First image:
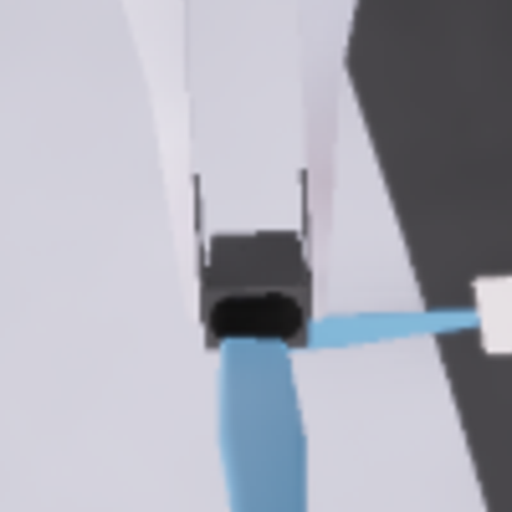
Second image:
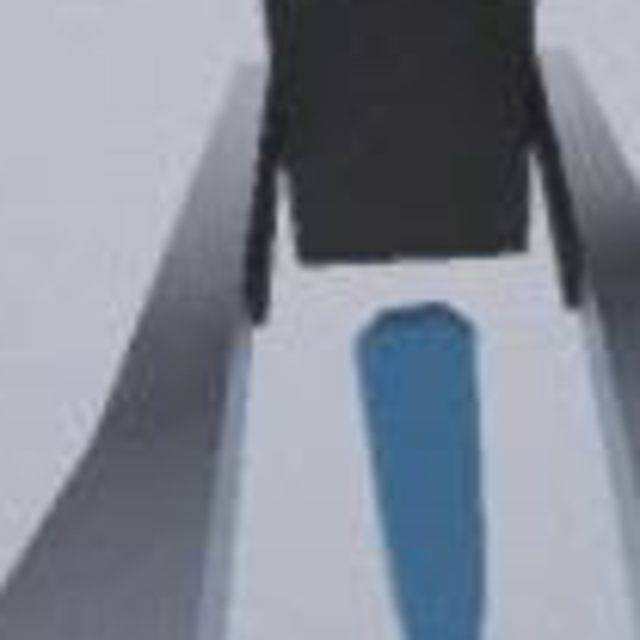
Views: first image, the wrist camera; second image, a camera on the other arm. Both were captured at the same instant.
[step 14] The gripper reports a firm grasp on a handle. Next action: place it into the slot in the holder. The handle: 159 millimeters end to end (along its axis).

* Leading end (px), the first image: x=253, y=346
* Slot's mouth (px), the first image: x=256, y=318
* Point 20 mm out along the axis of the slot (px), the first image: x=255, y=347
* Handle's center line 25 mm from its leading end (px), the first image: x=256, y=380
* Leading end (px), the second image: x=411, y=314
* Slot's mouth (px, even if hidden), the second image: x=410, y=209
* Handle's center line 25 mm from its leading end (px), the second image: x=424, y=446
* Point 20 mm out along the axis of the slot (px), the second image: x=416, y=329
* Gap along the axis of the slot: 17.9 mm
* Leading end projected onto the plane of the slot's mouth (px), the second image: x=406, y=206
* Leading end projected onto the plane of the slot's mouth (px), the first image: x=254, y=320
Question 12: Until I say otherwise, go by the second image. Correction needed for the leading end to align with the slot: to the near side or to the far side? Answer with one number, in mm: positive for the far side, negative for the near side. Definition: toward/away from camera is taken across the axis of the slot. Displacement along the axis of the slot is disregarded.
-0.4
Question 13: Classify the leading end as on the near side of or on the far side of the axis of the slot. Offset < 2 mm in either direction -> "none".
none
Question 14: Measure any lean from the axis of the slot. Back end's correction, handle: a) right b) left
b
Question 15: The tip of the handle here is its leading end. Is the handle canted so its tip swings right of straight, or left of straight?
Left
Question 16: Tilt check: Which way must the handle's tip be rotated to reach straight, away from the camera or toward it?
The tip must be rotated 3° toward the camera.
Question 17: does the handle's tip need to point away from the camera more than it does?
no
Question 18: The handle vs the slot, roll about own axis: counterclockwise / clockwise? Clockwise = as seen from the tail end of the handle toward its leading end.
Clockwise
